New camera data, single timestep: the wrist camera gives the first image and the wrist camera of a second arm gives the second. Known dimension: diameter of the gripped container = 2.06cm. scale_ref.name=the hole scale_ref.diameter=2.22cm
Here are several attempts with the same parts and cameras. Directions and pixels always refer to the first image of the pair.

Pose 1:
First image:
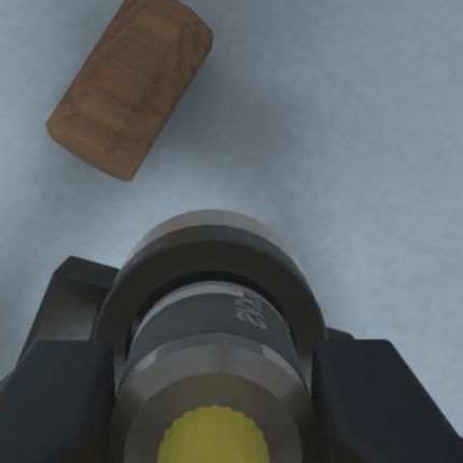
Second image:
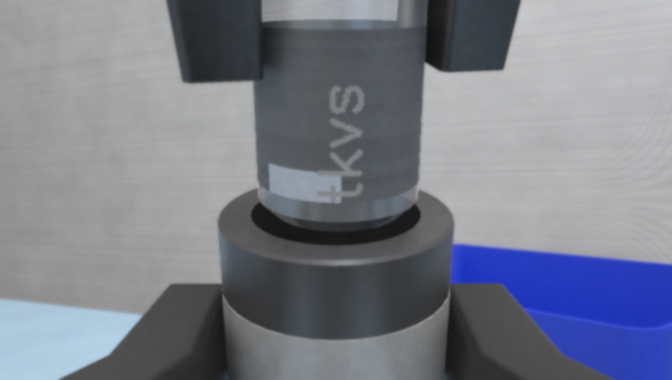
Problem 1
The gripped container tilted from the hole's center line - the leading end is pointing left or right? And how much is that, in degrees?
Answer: 0°
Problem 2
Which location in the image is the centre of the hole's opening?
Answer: (210, 354)
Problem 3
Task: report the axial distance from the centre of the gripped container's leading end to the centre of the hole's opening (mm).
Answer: 0.5 mm

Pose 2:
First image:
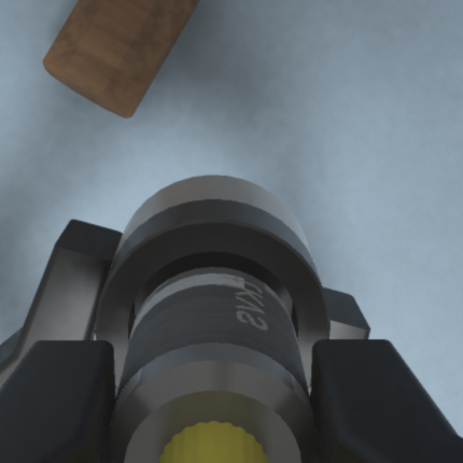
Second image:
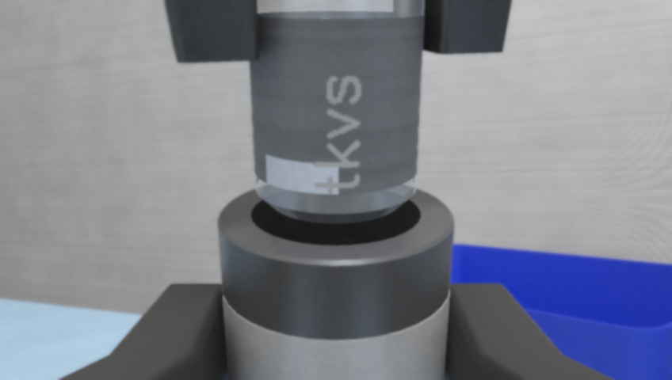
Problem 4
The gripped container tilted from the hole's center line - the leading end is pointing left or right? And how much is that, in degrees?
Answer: 0°
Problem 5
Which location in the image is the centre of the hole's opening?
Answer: (213, 332)
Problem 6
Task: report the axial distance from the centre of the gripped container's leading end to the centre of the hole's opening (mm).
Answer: 1.6 mm

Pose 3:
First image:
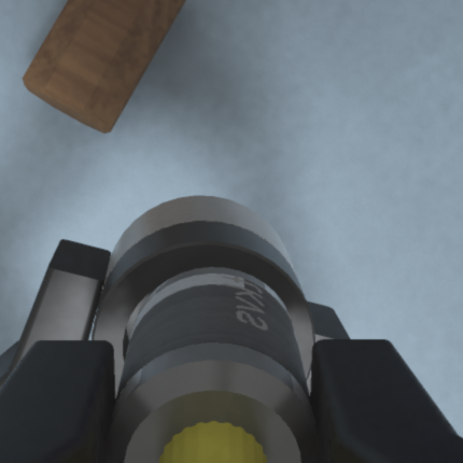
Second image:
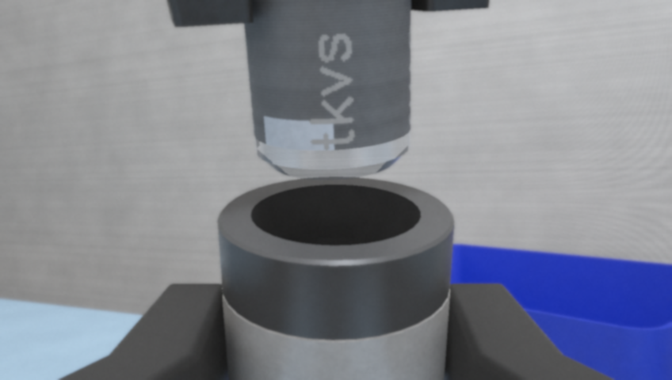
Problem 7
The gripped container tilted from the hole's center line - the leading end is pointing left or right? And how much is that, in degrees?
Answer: Right, 2°
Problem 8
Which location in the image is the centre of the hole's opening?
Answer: (204, 348)
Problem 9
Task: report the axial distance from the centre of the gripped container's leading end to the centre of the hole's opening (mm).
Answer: 5.6 mm

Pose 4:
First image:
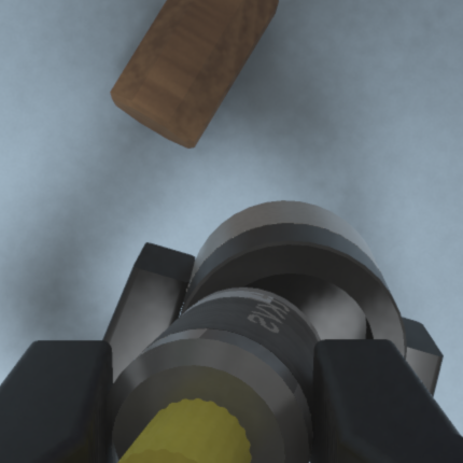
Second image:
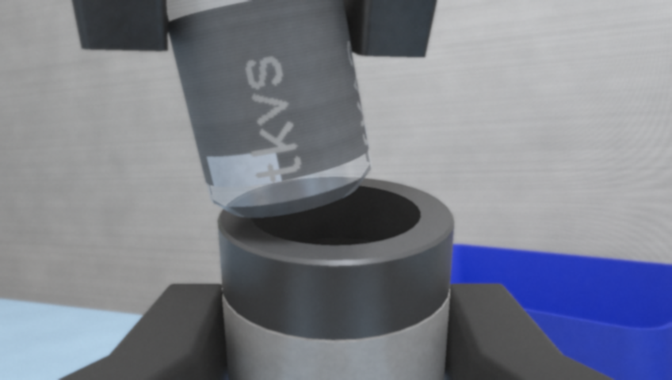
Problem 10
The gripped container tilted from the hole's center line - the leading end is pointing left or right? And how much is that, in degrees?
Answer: Right, 9°
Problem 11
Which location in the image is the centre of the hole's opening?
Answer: (290, 353)
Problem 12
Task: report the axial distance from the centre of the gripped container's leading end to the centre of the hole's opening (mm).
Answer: 2.8 mm
